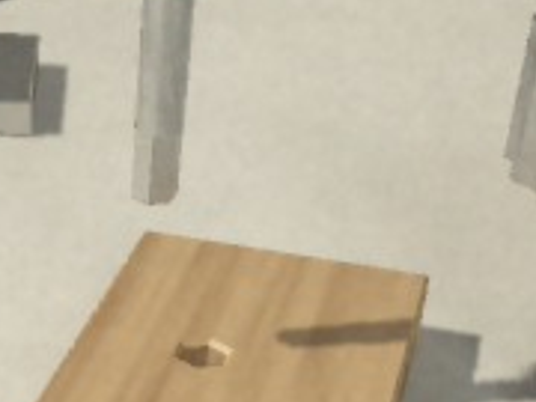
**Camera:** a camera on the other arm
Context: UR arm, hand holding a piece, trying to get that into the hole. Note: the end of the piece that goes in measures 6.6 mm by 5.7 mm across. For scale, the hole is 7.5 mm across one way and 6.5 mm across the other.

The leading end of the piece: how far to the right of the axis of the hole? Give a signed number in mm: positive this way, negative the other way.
-8.7

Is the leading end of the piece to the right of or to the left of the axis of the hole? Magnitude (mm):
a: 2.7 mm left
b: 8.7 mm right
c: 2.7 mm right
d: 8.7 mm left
d

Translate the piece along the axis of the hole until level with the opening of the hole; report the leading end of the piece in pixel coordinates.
(142, 349)

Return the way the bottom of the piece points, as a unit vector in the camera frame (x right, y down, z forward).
[-0.01, 0.82, 0.57]

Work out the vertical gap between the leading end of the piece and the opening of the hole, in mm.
23.9 mm

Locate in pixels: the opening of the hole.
(203, 352)

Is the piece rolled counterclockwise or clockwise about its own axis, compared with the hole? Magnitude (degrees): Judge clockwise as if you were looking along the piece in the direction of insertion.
Unclear from this view: somewhere between 13.0° clockwise and 16.0° counterclockwise. I'd look again from closer, or from another side.

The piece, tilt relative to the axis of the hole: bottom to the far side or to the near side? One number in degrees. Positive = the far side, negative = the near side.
0.0

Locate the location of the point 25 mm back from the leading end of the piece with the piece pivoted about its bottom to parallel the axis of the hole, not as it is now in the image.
(167, 14)
